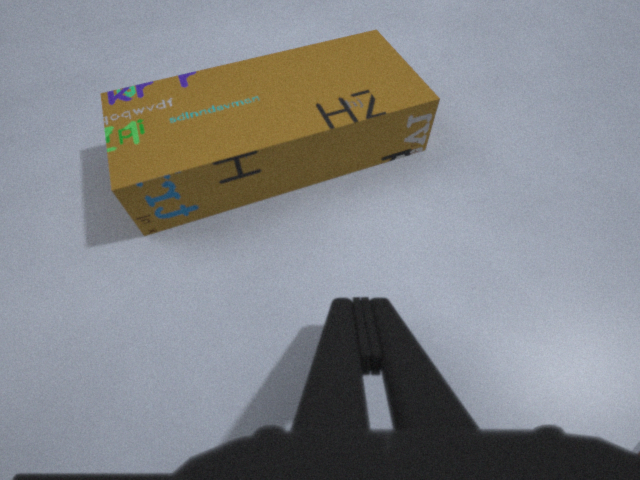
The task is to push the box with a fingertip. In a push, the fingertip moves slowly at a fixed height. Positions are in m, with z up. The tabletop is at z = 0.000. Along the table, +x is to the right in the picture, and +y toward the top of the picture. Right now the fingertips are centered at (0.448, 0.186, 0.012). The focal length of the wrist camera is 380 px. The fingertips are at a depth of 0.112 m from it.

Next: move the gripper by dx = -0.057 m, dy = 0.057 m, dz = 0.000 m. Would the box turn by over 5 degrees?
Yes
